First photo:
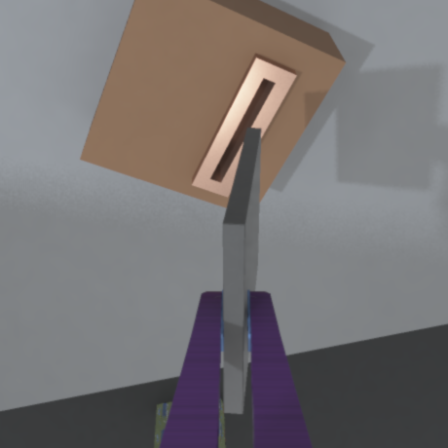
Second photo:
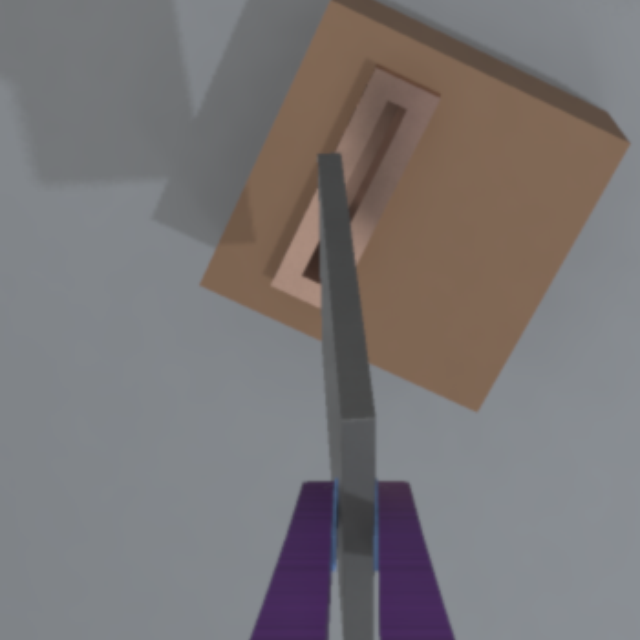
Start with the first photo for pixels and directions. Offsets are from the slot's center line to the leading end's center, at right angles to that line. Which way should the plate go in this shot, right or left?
It should go left.

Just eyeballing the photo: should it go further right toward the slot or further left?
It should go further left.

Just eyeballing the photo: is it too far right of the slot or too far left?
It's too far right.

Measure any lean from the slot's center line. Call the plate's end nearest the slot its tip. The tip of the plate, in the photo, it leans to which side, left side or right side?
right

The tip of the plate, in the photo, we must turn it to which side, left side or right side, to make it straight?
left

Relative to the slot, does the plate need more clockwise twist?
Yes.

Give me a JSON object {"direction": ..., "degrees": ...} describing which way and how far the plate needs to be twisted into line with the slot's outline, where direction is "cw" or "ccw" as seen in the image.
{"direction": "cw", "degrees": 25.2}

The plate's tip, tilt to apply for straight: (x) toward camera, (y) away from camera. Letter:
x

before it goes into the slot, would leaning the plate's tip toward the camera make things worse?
no

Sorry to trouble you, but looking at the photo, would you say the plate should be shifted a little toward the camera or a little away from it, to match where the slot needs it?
toward
